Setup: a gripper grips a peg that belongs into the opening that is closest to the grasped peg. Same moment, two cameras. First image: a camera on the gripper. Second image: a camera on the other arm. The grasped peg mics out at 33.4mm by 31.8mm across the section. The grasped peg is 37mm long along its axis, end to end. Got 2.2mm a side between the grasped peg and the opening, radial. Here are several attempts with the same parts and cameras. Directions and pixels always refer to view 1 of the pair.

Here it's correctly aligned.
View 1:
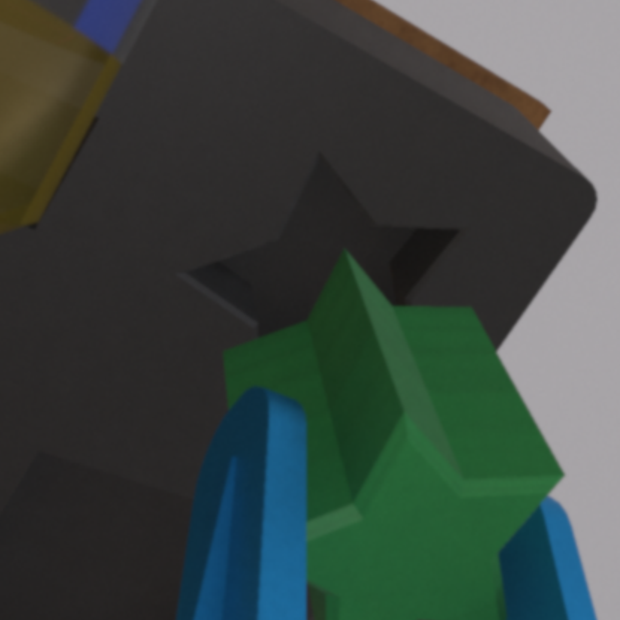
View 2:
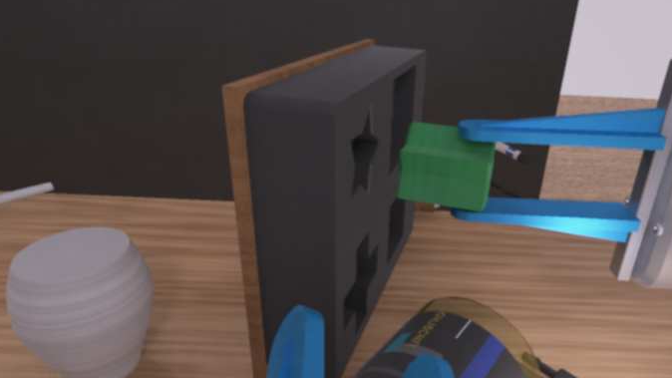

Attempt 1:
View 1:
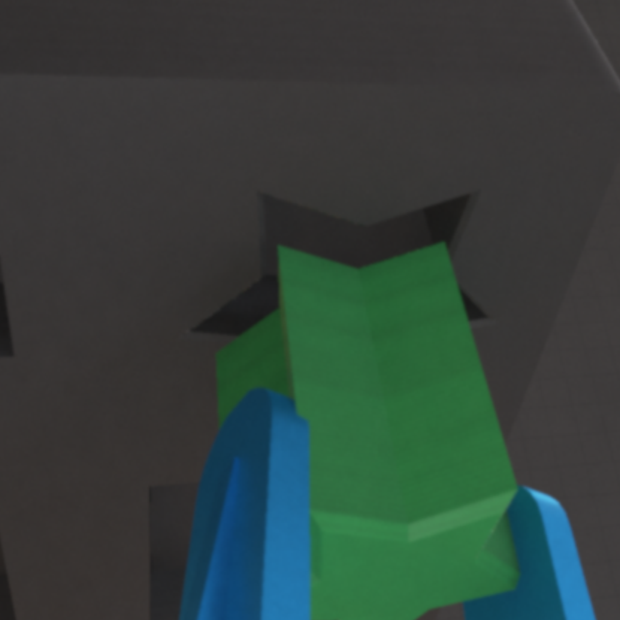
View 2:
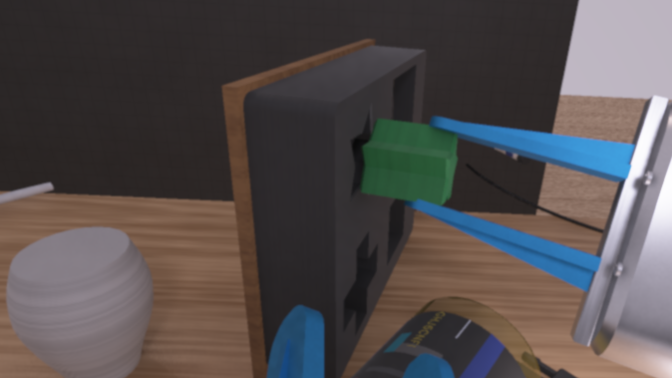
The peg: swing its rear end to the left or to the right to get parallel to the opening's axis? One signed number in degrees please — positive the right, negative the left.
0

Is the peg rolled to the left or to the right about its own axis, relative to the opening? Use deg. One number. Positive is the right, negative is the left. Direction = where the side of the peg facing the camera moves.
0

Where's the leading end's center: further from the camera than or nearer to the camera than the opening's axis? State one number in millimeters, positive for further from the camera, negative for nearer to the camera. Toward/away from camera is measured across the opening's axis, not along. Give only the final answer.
1.1

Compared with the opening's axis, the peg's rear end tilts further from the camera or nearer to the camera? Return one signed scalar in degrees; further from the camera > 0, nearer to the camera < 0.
0

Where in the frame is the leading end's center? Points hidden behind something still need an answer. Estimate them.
x=347, y=313

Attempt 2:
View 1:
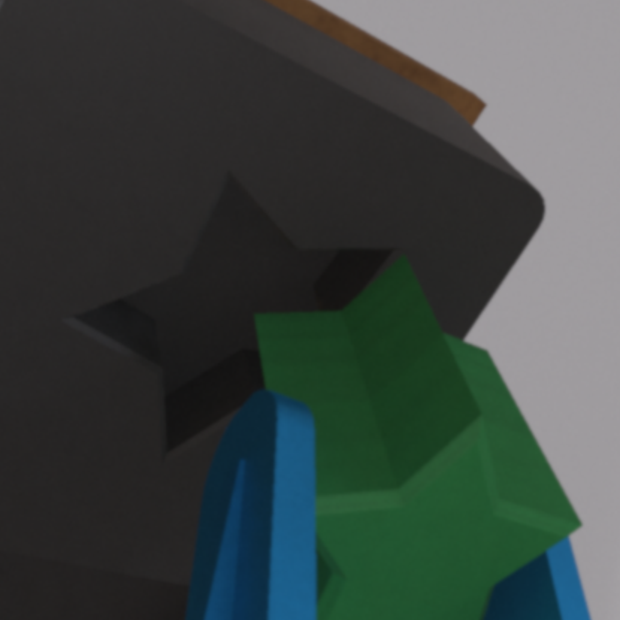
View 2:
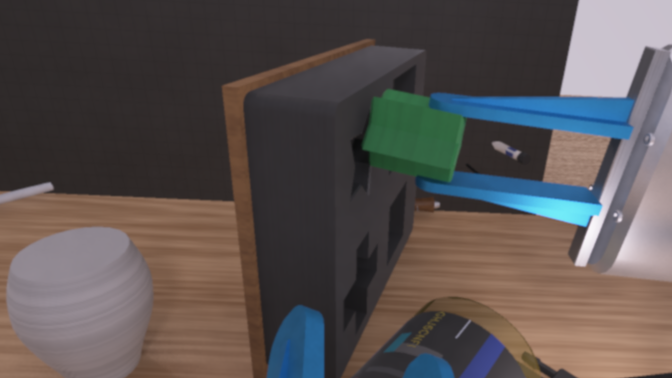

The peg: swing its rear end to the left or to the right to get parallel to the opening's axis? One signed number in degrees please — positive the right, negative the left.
5

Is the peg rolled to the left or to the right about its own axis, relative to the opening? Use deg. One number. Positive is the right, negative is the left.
21

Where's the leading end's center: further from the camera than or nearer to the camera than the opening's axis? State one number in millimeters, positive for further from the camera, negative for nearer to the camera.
9.7

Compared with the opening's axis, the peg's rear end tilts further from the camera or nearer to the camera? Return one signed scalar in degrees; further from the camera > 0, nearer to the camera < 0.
-3

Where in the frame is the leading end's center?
x=362, y=361

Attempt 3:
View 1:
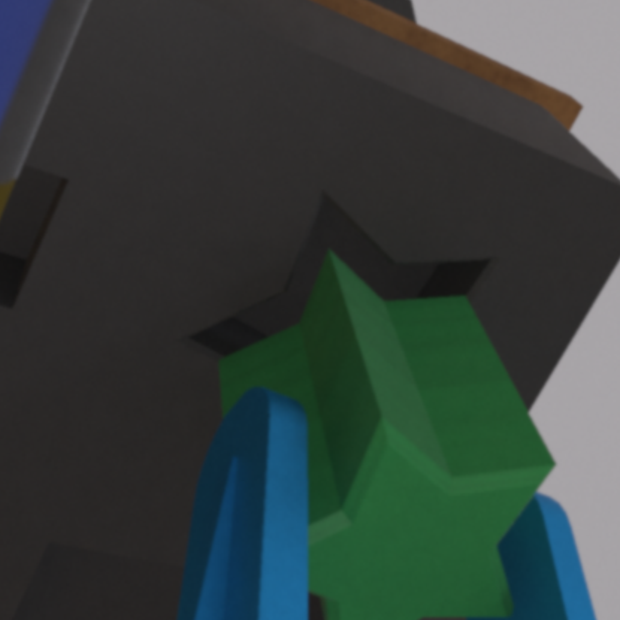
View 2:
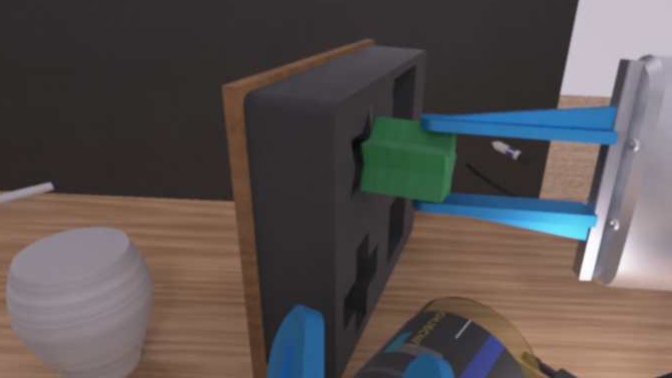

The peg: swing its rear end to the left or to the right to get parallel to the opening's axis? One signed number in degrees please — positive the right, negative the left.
0

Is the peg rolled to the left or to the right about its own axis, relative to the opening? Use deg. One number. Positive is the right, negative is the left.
0

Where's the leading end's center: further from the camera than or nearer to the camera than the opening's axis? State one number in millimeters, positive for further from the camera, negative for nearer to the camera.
1.2

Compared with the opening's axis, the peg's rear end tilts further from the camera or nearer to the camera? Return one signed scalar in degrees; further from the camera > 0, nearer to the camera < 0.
0

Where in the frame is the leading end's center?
x=350, y=355

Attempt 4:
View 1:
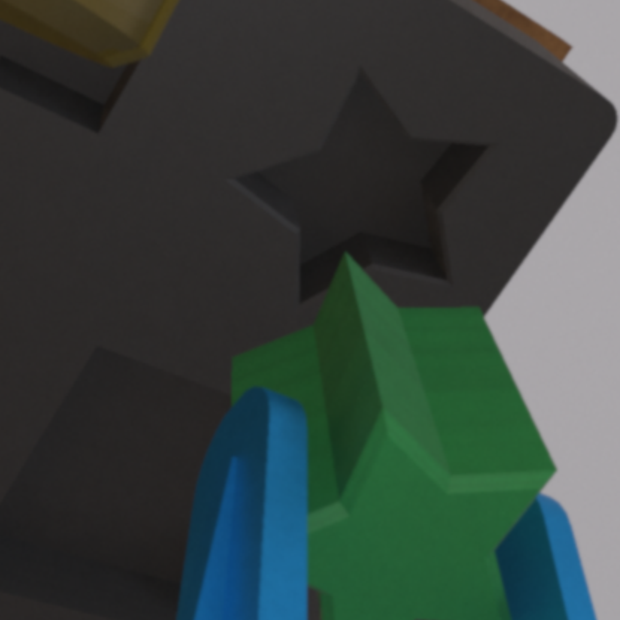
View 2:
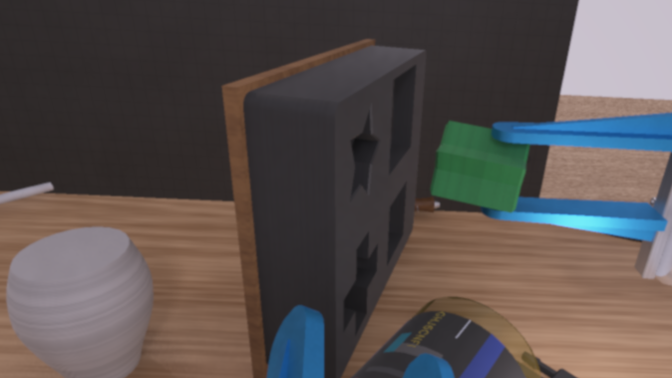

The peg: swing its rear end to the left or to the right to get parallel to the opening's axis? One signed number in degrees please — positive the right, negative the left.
2

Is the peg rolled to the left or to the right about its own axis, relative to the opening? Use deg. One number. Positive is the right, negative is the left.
-4

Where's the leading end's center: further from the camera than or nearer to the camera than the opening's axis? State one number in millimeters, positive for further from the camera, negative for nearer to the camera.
6.7

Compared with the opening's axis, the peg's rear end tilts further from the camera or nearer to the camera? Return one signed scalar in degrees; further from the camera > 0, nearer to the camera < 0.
-3

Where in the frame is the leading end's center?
x=362, y=361
